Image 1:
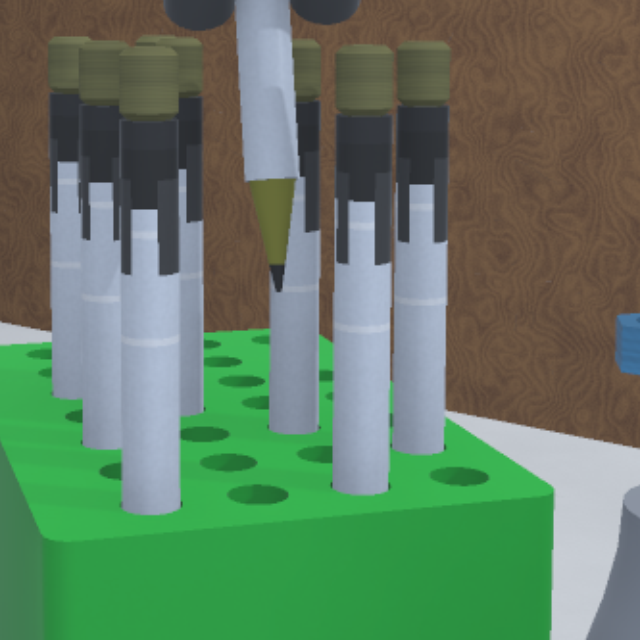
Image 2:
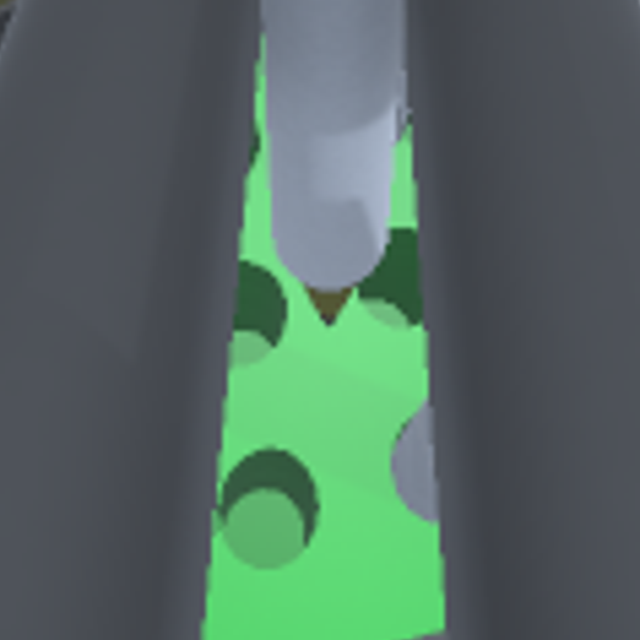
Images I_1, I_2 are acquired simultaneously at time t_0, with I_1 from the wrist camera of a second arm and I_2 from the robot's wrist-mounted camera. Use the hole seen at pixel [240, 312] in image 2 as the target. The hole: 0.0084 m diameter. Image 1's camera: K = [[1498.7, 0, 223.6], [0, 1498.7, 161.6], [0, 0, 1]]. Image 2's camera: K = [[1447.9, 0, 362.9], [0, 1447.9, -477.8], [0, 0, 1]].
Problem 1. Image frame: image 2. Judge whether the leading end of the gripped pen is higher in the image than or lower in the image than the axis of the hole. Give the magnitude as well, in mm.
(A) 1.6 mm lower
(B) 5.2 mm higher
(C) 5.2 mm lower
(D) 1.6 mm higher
C
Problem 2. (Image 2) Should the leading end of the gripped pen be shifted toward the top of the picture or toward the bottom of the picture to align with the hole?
up
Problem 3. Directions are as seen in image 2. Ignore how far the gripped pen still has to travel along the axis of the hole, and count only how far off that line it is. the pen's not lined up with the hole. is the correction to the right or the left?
to the left
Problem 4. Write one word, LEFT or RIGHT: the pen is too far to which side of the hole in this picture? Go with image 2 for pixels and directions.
RIGHT
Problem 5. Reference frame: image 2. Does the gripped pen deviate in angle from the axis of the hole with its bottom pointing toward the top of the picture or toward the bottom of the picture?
down
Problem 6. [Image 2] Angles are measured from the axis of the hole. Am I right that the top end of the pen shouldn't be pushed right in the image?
No
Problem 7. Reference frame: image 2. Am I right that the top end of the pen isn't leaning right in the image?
Yes
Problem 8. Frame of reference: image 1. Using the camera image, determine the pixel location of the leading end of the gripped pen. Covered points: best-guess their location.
(278, 292)
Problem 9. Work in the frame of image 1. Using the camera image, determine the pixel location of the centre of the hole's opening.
(228, 462)
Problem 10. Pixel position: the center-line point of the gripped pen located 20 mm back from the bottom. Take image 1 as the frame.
(270, 149)
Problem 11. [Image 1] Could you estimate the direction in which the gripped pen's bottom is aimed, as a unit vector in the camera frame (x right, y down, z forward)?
[0.06, 1.00, -0.07]
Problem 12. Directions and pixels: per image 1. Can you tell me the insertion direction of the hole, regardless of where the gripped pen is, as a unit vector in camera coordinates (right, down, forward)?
[0.00, 0.99, 0.11]
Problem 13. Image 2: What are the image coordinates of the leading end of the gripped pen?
(328, 321)
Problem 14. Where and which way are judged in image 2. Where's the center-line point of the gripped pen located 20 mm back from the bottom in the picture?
(330, 199)
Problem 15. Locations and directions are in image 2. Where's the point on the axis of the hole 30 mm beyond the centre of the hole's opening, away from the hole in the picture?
(240, 229)
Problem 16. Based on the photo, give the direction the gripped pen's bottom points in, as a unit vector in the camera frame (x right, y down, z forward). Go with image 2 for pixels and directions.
[-0.02, 0.75, 0.66]
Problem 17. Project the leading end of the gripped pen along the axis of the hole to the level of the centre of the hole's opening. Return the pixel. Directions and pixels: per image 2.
(314, 380)
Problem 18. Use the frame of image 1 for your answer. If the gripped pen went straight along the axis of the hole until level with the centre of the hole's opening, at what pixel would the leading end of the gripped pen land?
(278, 472)
